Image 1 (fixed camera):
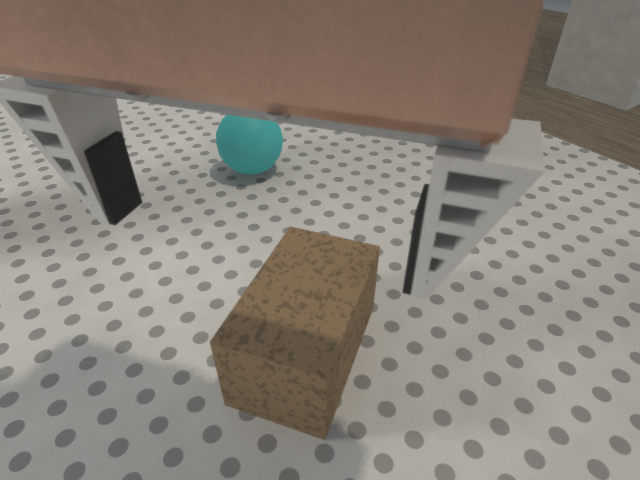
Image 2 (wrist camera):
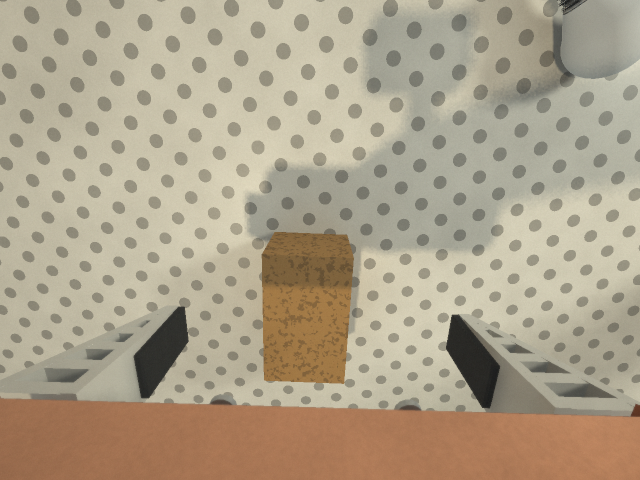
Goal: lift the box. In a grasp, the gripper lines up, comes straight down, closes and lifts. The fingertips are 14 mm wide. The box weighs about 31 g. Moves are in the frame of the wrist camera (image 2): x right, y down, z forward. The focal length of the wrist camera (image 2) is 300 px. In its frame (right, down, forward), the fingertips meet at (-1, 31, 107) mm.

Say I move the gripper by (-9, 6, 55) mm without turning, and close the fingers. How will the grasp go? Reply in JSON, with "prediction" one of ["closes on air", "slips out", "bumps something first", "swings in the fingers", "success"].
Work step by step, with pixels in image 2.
Open fingertips: (215, 306) and (387, 311)
Their height above the table: 29 mm
Way in: clear.
The fingers overlap it by 11 mm from their tips.
Width at the pads: 43 mm
Once gripped, the pads press on it head-on.
Weight: about 31 g
Center of mass: (307, 304), 2 mm horizontally from the middle of where it's gripped
The pads can hold that.
Answer: {"prediction": "success"}

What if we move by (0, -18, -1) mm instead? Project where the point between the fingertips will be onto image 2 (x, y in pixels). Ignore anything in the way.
(317, 276)

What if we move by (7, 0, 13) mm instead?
(336, 318)

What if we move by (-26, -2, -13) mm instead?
(233, 332)

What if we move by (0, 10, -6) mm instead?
(317, 361)
